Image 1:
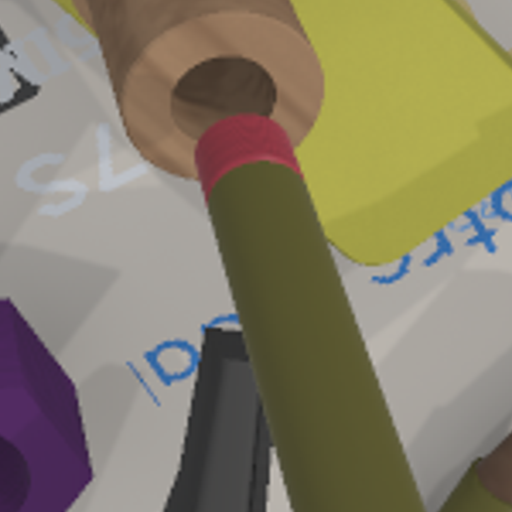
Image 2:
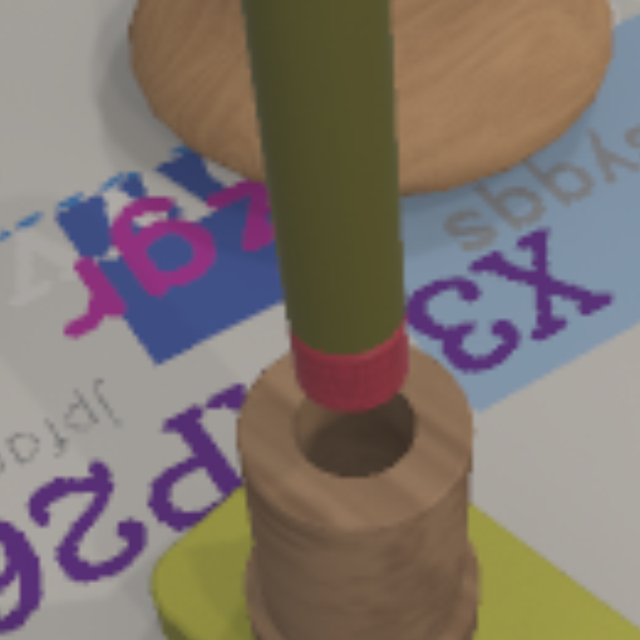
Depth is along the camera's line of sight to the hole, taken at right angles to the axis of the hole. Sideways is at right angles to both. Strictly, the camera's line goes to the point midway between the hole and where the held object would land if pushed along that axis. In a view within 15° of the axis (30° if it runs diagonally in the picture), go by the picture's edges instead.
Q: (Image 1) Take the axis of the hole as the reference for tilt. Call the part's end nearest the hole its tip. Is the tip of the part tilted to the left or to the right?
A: The tip is tilted to the right.
